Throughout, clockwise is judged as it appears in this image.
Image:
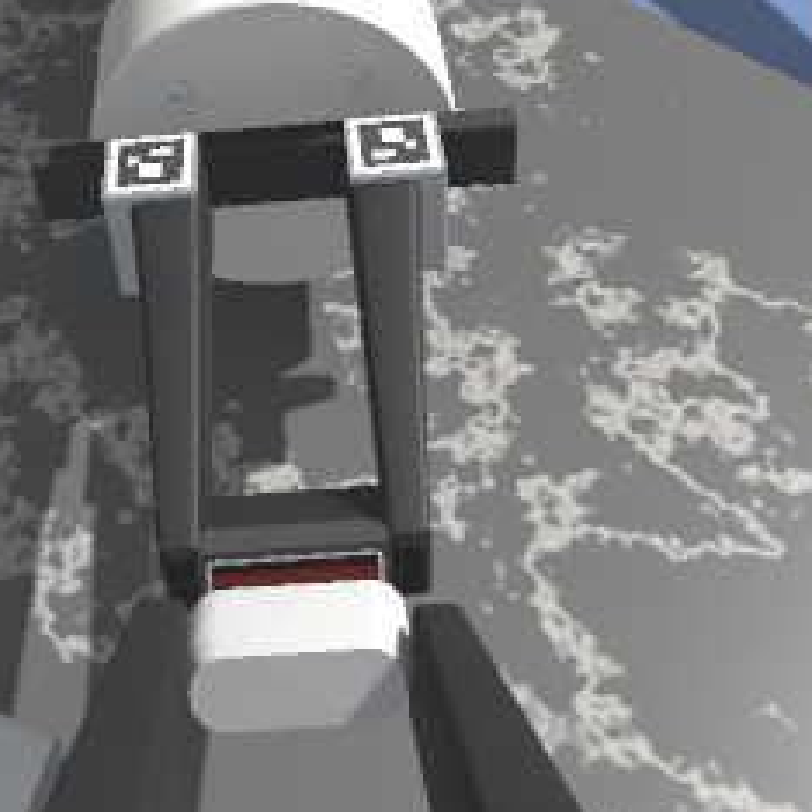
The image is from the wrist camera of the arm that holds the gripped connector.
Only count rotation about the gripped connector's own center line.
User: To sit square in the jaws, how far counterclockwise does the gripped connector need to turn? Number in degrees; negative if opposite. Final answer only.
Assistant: -6.1
